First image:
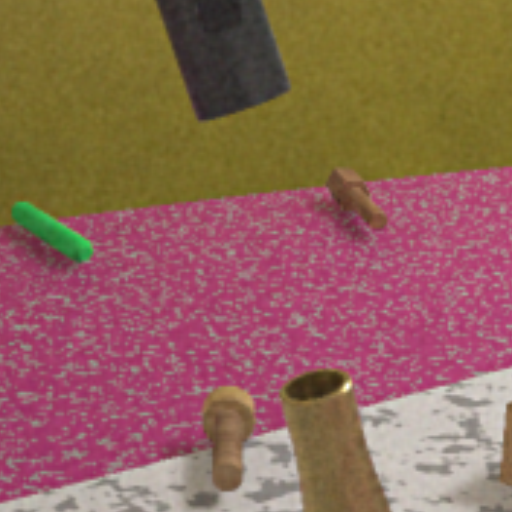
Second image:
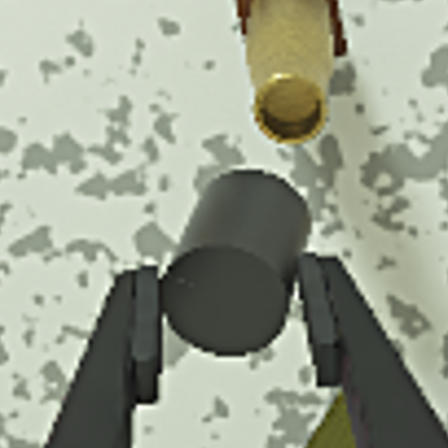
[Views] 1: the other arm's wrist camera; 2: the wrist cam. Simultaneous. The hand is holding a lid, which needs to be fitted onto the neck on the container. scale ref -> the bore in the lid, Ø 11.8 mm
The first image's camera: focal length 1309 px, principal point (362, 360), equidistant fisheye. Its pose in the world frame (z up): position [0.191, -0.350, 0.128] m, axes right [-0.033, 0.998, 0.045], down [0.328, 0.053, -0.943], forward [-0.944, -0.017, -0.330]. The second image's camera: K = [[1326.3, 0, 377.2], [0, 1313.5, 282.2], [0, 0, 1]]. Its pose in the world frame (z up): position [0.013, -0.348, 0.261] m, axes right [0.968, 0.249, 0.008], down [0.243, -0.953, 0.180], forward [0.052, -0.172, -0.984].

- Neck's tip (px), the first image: (314, 385)
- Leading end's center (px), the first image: (244, 105)
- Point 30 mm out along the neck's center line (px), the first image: (270, 201)
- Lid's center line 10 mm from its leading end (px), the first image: (222, 39)
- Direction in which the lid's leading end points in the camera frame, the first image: [0.31, 0.90, 0.30]
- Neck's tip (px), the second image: (290, 110)
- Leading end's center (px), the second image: (253, 220)
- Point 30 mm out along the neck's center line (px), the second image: (291, 181)
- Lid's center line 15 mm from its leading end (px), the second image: (231, 281)
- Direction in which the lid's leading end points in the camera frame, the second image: [0.09, -0.50, 0.86]
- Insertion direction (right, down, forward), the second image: [-0.06, -0.43, 0.90]
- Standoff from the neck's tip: 44 mm
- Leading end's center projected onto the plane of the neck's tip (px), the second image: (259, 110)
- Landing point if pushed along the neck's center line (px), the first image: (309, 372)
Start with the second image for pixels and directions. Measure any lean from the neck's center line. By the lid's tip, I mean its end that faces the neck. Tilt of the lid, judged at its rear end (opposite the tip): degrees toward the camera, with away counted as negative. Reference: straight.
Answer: -5°
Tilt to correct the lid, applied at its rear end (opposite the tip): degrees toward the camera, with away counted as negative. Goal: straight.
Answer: 5°
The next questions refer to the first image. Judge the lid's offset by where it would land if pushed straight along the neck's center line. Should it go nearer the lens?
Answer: Yes
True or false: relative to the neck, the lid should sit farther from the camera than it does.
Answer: False
